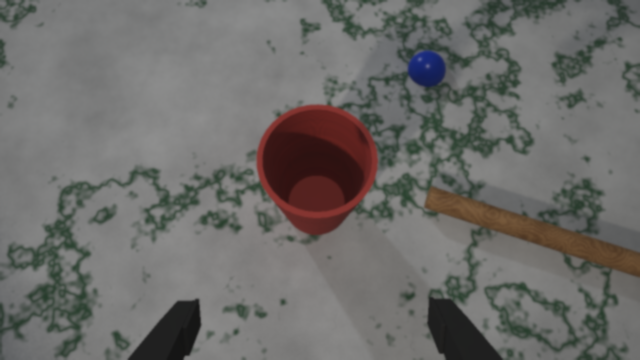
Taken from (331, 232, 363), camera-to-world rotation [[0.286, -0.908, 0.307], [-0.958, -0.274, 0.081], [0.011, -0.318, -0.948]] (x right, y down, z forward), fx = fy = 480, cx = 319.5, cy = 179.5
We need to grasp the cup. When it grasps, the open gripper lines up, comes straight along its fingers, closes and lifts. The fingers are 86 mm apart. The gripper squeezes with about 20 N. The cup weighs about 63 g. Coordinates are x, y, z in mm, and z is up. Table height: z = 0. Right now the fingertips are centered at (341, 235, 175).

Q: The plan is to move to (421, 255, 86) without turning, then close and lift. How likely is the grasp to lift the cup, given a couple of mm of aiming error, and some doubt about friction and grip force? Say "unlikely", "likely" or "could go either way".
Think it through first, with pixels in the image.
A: Open fingertips: (249, 180) and (391, 180)
Their height above the table: 86 mm
Way in: clear.
The fingers overlap it by 18 mm from their tips.
Width at the pads: 67 mm
Once gripped, the pads press on it about 5° from head-on.
Weight: about 63 g
Center of mass: (316, 185)
The pads can hold that.
Answer: likely
